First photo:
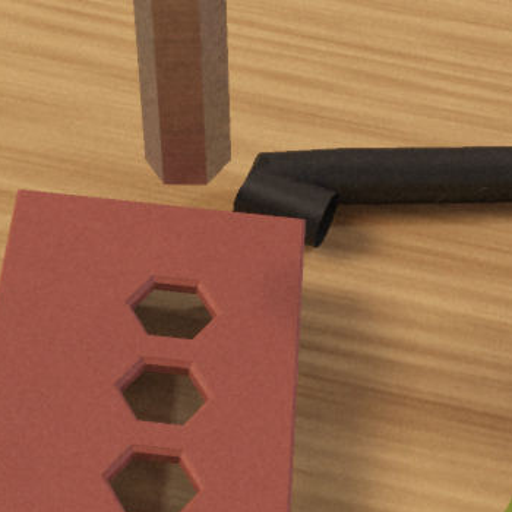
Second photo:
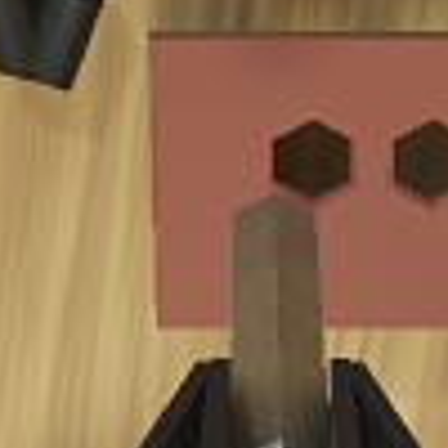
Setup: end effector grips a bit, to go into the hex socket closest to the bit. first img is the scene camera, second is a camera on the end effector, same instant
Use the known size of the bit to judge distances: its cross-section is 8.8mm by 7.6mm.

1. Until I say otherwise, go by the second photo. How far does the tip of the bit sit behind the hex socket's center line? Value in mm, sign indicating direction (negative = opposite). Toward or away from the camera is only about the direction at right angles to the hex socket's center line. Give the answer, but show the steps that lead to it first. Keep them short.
The second photo: tip at [274, 229], hex socket at [313, 163]
The first photo: tip at [188, 163], hex socket at [173, 307]
Let g be the gap along the axis, d the offset away from the second photo's camera, and s the offset to the right in the second photo
s ≈ -3.9 mm
In the second photo it looks 6.1 mm out along the axis: 0.36 g + 0.93 d + 0.03 s = 6.1
In the first photo it looks 14.8 mm out along the axis: 0.71 g - 0.02 d - 0.7 s = 14.8
Solving: g = 17.0 mm, d = 0.1 mm
Answer: 0.1
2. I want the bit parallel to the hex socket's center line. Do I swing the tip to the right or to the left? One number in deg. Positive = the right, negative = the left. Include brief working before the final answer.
Tip at [274, 229]
30 mm back along its center line: [279, 423]
If it were straight, that would be at [273, 381]
The difference has a component of 5.0 px to the right
At about 12.7 px/mm, that's 5.0 / 12.7 = 0.4 mm
Its tail end leans asin(0.4 / 30) = 1° that way, so its tip points to the left
Answer: 1
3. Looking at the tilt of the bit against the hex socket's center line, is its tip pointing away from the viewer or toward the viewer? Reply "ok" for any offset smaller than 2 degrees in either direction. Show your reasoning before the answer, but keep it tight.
If it were straight, the bit would be seen about 23° from end-on
It's seen about 31° from end-on
Its tail end leans 31 - 23 = 8° away from the viewer, so its tip points toward the viewer
Answer: toward
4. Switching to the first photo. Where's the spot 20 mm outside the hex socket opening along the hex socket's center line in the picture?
[190, 164]
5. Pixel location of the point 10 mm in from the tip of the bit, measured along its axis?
[184, 85]
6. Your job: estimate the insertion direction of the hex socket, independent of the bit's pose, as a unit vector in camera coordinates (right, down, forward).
[-0.03, 0.66, 0.75]
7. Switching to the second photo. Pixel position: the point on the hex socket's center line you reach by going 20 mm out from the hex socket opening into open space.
[317, 241]
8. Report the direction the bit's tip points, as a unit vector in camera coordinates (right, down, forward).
[-0.02, -0.48, 0.88]
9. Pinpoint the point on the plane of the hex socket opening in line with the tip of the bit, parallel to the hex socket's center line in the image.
[275, 165]
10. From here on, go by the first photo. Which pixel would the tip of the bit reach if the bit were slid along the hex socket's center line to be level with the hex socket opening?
[174, 281]
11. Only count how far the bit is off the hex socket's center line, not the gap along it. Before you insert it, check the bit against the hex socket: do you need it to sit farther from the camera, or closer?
Closer
